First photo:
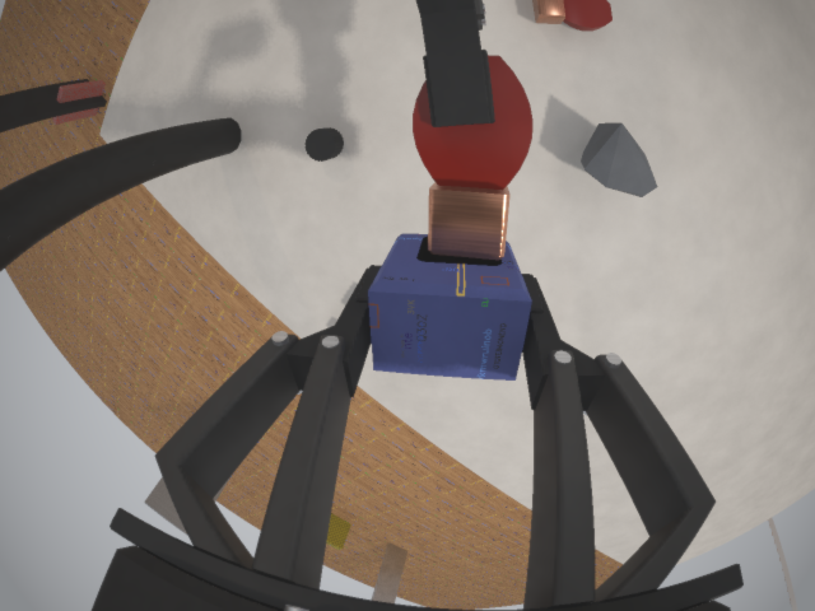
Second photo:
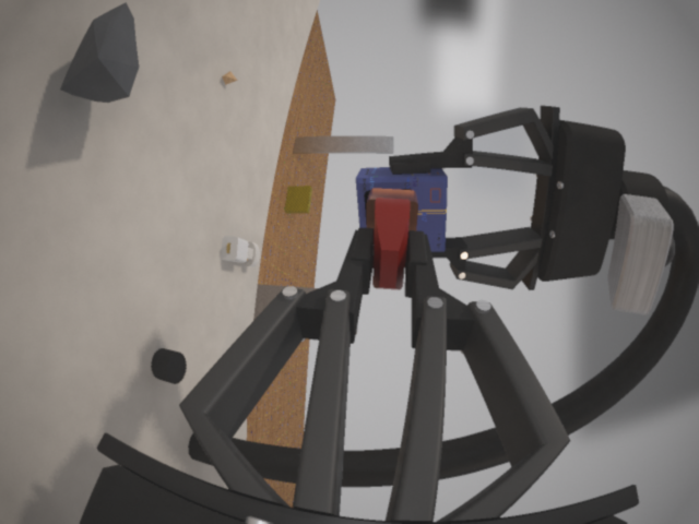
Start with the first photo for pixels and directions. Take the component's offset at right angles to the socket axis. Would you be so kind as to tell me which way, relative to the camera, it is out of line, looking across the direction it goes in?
Toward the camera
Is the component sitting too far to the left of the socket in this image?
No
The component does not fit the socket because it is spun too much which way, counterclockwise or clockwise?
clockwise
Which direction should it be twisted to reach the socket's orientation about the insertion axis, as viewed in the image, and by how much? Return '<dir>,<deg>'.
counterclockwise,5
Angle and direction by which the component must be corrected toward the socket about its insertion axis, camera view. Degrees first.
5° counterclockwise
